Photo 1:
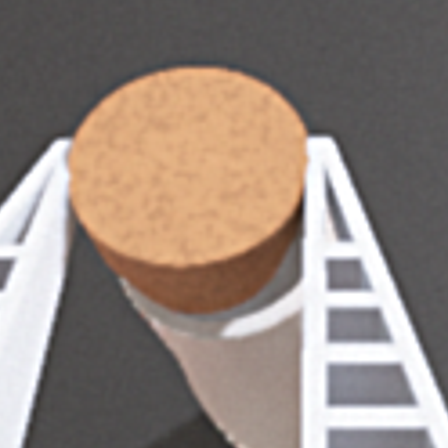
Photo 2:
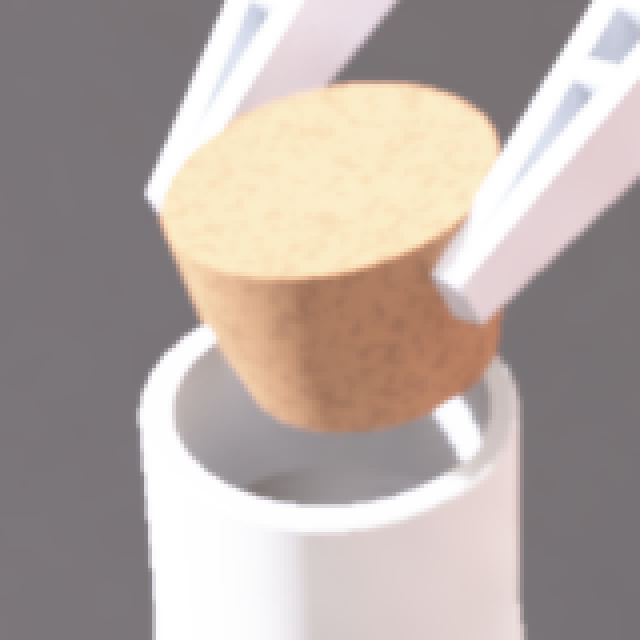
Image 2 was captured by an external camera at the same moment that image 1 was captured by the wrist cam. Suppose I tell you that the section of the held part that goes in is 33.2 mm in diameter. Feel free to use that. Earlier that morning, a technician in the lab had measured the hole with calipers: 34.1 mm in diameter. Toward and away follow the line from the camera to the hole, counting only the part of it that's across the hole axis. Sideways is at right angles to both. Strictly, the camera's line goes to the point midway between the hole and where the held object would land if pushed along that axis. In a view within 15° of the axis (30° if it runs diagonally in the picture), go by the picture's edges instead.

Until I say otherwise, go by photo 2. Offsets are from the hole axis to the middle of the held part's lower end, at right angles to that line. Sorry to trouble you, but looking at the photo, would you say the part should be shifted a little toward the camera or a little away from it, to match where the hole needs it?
toward
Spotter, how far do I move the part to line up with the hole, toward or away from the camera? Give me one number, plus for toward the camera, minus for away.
+2.1 mm
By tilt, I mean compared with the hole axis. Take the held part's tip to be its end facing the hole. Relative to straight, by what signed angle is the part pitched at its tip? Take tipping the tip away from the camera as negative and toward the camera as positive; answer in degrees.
+3°
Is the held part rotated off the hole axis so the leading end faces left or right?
right
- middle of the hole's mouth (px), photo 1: (226, 228)
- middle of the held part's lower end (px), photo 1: (204, 240)
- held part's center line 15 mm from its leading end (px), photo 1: (194, 189)
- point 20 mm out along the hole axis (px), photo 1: (194, 168)
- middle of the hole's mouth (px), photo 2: (330, 404)
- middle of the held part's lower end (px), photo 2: (374, 354)
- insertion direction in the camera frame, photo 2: [-0.05, 0.74, 0.67]
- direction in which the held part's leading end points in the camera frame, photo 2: [0.14, 0.76, 0.64]
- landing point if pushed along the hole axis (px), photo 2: (375, 391)
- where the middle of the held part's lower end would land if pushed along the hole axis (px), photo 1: (212, 253)
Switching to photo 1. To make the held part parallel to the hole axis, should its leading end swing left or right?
right
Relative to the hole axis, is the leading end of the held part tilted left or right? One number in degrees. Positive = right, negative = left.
-11
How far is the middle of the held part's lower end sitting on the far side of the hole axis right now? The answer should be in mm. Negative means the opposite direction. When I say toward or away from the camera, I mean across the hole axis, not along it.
-2.9
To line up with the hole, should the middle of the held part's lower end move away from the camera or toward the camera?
away
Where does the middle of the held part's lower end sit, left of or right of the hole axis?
left
